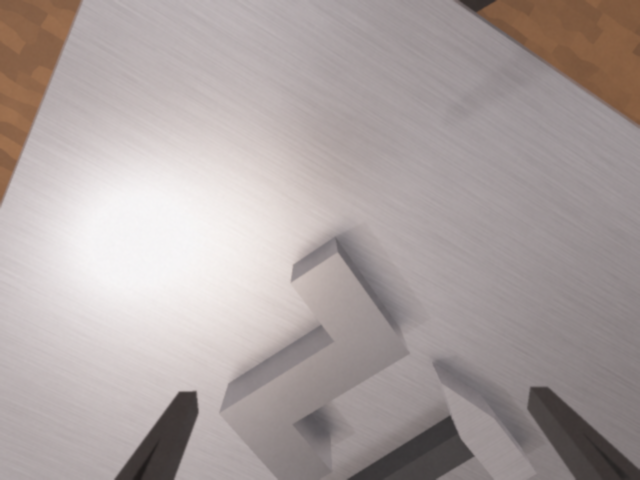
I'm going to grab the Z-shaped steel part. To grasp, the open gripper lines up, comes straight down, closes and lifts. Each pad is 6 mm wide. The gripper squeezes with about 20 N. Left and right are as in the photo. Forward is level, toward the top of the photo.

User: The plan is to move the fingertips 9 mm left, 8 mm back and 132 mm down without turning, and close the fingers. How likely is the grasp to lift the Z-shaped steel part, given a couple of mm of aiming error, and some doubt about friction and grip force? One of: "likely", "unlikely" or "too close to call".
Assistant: unlikely
